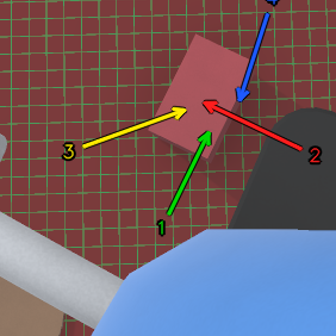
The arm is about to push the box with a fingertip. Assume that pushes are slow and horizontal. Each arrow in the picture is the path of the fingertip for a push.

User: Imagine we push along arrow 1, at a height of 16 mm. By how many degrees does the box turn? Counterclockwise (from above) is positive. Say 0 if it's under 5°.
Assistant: 13
